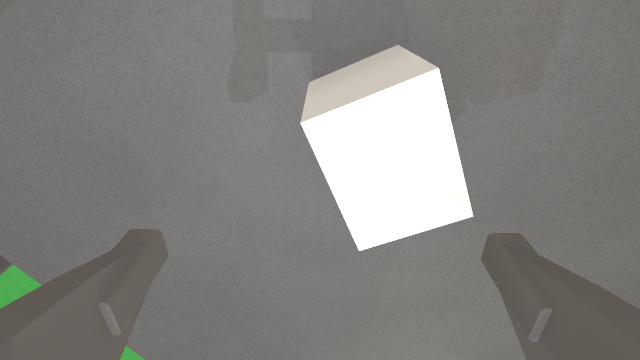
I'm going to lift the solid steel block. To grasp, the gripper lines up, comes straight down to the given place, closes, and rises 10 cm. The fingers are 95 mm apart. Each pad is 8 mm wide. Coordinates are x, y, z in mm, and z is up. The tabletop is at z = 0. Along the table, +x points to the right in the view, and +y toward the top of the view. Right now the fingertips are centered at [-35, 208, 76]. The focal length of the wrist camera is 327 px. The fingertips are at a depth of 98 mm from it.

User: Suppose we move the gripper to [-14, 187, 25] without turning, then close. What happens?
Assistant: It slips out as the fingers close.

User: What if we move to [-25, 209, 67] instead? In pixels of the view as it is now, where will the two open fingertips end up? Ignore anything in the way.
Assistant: [209, 223] and [504, 226]

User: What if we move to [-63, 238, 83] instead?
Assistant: [8, 161] and [407, 165]
